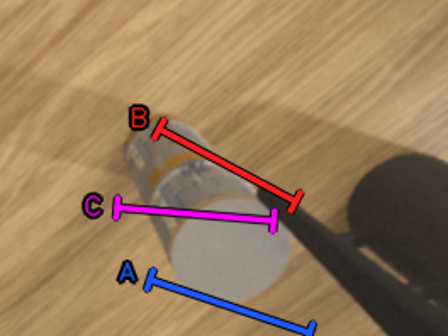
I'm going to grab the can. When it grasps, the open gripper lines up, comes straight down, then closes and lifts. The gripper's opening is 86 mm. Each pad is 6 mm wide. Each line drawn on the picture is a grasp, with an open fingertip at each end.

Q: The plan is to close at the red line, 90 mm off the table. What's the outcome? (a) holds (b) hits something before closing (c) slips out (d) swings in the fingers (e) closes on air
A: c
